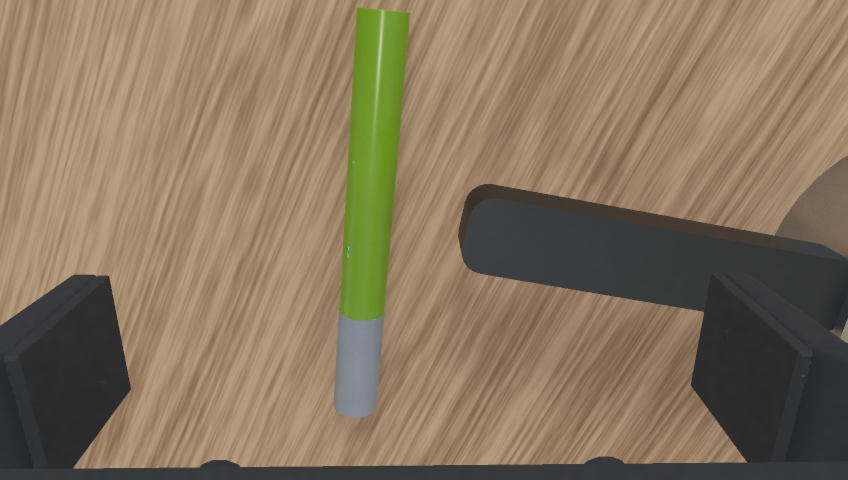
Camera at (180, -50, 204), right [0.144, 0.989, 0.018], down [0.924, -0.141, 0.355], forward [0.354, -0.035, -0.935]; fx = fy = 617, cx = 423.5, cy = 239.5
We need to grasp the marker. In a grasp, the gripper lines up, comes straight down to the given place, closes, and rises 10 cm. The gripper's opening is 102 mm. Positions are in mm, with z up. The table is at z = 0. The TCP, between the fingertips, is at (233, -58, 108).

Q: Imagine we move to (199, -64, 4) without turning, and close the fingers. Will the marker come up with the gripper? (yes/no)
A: yes

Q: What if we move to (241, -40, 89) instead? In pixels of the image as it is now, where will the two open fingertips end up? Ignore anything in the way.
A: (261, 309) and (749, 307)

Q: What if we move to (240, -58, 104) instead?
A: (141, 355) and (690, 352)
